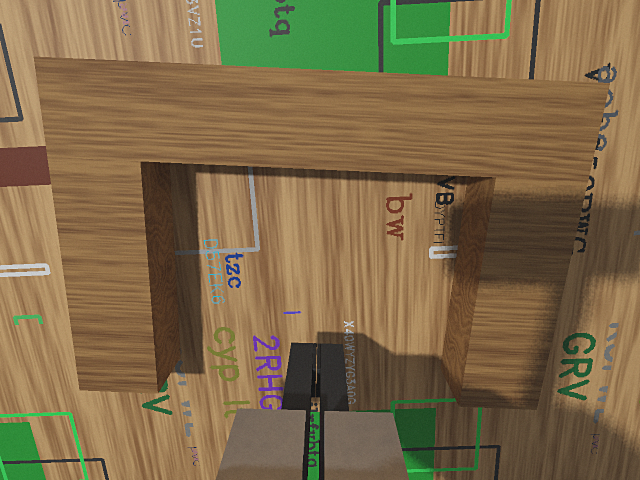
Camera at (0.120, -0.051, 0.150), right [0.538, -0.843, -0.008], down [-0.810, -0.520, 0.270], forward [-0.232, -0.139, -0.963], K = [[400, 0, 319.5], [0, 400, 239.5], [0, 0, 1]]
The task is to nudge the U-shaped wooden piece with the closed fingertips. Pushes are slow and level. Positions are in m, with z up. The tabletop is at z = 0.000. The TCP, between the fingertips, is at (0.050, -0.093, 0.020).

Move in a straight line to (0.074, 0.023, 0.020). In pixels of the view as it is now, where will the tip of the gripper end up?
(48, 124)

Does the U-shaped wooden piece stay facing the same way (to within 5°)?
No.
